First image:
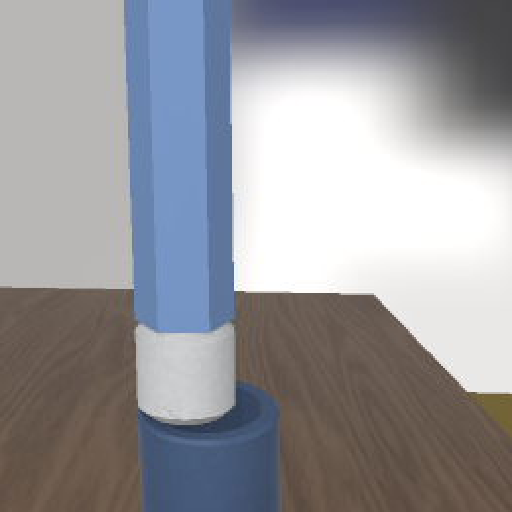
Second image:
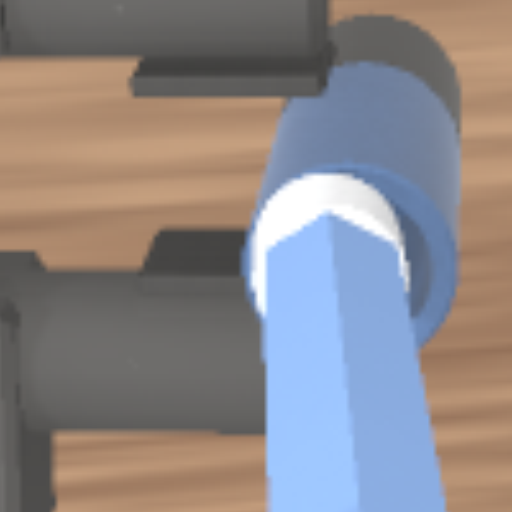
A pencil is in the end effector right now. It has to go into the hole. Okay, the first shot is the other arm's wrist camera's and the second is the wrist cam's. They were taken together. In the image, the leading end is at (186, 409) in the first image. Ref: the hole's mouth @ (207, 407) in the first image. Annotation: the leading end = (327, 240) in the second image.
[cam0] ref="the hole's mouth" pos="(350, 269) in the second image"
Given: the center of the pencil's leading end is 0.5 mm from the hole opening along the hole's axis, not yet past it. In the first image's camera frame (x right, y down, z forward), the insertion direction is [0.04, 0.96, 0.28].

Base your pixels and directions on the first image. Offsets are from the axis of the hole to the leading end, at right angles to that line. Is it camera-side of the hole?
Yes.
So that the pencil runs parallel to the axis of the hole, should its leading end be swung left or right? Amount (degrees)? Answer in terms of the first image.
Right, 0.4 degrees
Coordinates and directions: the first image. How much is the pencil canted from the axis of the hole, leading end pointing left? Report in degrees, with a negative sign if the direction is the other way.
0.4
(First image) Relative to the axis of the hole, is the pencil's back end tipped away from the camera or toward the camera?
Away
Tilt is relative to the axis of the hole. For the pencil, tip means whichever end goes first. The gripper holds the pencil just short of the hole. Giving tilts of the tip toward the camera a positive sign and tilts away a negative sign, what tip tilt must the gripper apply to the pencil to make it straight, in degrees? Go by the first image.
-4.7°
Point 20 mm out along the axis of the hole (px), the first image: (203, 224)
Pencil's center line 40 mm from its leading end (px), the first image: (177, 15)
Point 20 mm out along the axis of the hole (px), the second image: (336, 368)
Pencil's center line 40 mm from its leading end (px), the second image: (349, 462)
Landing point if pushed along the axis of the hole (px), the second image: (327, 238)
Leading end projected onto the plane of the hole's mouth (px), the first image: (186, 413)
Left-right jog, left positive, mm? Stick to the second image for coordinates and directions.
-1.9 mm
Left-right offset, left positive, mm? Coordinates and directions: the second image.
1.9 mm
